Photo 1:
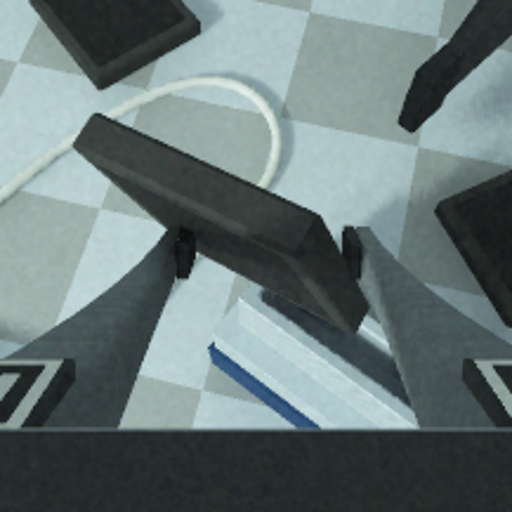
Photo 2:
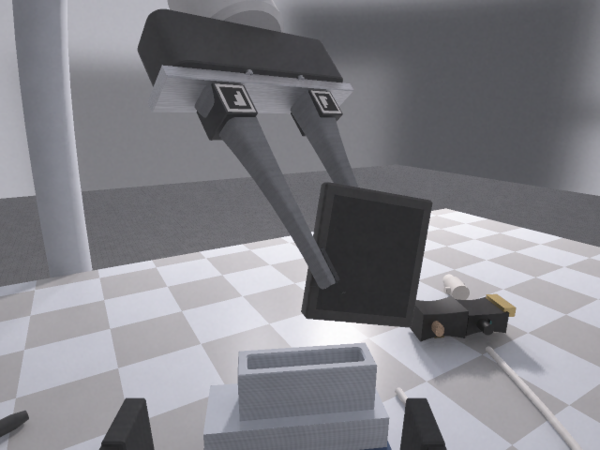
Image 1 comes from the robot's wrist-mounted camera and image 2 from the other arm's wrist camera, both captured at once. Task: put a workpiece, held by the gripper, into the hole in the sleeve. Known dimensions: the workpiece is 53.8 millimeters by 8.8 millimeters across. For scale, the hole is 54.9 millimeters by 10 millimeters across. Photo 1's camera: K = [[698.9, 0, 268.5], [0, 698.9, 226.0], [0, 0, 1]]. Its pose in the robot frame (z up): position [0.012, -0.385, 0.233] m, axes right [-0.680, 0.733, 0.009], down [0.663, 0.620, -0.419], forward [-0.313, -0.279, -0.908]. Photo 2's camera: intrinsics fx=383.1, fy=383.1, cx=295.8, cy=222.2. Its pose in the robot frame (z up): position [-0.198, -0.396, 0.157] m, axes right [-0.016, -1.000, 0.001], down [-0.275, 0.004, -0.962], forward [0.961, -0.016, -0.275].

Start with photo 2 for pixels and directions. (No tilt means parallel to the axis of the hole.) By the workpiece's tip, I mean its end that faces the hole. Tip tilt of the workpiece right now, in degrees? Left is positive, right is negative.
+7°
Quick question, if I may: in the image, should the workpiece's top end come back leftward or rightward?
It should come back 7° leftward.
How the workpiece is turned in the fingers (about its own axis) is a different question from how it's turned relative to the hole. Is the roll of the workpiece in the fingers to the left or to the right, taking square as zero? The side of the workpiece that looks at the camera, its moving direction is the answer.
left
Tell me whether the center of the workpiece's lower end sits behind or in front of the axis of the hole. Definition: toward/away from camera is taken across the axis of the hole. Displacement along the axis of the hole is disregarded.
behind
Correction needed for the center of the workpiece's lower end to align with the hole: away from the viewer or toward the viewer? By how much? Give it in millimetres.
toward, 8 mm
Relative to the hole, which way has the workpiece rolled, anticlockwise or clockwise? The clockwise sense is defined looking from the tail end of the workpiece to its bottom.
anticlockwise
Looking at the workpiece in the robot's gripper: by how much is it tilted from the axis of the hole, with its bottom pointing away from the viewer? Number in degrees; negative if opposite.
-14
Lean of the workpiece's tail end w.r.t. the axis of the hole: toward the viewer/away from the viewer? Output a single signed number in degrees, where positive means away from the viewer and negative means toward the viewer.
14
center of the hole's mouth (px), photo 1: (348, 339)
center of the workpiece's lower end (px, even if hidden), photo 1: (273, 274)
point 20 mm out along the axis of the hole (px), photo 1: (357, 317)
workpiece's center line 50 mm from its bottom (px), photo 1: (207, 201)
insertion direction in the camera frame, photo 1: [-0.01, 0.42, 0.91]
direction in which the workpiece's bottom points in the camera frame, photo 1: [0.26, 0.35, 0.90]
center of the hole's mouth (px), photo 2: (305, 357)
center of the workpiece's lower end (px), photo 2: (356, 321)
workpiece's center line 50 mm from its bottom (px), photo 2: (374, 216)
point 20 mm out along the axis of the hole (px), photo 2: (306, 319)
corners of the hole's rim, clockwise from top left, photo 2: (247, 355), (359, 347), (365, 360), (247, 368)
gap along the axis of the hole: 16 mm
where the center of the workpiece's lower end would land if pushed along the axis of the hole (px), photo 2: (355, 351)
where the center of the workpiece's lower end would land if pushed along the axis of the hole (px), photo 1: (272, 294)
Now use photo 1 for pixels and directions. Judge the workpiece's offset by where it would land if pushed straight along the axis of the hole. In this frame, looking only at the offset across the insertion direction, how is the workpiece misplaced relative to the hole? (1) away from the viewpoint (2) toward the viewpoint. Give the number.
1
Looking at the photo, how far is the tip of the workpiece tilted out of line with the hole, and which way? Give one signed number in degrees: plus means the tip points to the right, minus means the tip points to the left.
15°
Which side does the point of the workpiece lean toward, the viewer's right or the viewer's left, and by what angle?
The viewer's right, 15°
